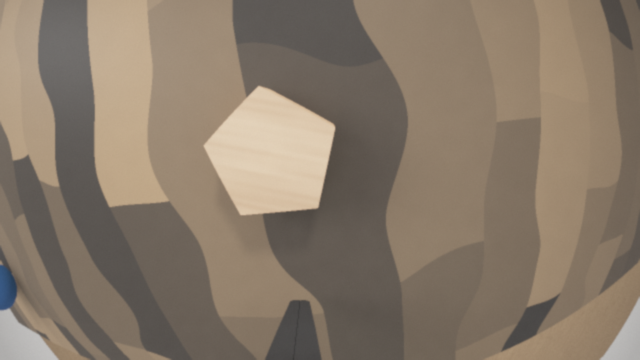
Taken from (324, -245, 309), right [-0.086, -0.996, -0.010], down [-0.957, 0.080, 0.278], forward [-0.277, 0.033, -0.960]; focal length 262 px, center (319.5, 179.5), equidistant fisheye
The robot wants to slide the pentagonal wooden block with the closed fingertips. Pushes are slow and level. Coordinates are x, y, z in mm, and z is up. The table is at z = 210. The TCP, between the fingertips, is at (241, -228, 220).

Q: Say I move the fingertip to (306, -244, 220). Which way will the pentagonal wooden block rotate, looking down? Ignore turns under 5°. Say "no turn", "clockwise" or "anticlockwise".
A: anticlockwise

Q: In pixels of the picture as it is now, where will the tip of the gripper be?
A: (322, 158)

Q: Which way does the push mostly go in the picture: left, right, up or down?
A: up
